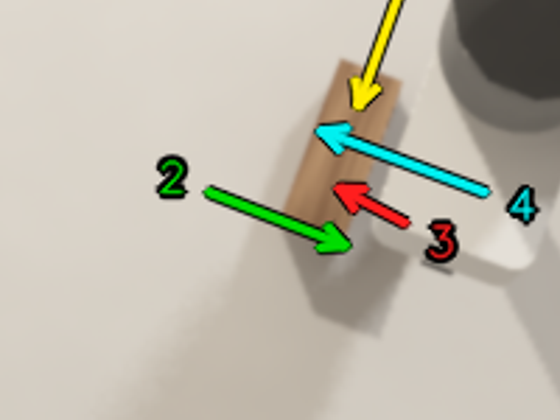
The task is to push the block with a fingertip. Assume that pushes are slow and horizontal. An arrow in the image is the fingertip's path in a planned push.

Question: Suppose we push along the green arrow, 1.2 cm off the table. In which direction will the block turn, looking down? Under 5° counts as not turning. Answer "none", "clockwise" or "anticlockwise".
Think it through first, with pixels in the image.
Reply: The push goes from [209, 192] to [344, 245].
In the image, it goes mostly right.
The center of mass is at [340, 155].
The push's line passes below the center of mass.
Pushing right, below the center of mass, turns it counterclockwise.
Answer: anticlockwise
